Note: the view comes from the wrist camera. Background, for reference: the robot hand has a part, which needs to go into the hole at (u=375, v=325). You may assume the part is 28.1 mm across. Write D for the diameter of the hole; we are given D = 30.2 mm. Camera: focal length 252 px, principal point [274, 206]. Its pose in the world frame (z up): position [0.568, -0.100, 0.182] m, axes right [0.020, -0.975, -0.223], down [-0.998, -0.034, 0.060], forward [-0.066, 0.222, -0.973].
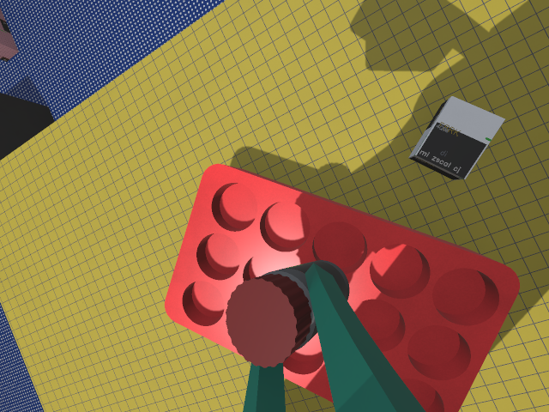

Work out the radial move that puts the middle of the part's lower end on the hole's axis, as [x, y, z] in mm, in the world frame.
[-22.5, -28.7, 0.0]
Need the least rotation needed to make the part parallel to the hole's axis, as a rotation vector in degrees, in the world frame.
[16, -9, 0]
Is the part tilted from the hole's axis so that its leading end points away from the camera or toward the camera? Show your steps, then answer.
Leading end at [324, 286]
50 mm back along its center line: [282, 308]
If it were straight, that would be at [319, 338]
The difference has a component of 27.8 px toward the camera
At about 2.72 px/mm, that's 27.8 / 2.72 = 10.2 mm
Its back end leans asin(10.2 / 50) = 12° that way, so its leading end points away from the camera
Final answer: Away
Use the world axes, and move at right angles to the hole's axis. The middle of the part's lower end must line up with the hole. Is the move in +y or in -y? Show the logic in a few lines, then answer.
Move right ≈ 24.2 mm, along [0.18, -0.98, 0.00]
Move away from the camera ≈ 27.4 mm, along [-0.98, -0.18, 0.00]
y: 24.2 × -0.98 + 27.4 × -0.18 = -28.6 mm
Final answer: -y
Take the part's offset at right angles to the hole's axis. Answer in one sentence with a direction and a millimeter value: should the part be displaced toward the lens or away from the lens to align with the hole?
It should be displaced 27.4 mm away from the lens.
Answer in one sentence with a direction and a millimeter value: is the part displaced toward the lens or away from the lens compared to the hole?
It is displaced 27.4 mm toward the lens.
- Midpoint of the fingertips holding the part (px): [292, 303]
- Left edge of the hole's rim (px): [348, 326]
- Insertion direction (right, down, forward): [0.22, -0.06, 0.97]
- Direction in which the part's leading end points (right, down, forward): [0.48, 0.11, 0.87]
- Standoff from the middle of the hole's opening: 8.1 mm
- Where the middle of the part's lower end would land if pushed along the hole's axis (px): [324, 280]
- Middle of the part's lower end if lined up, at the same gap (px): [378, 333]
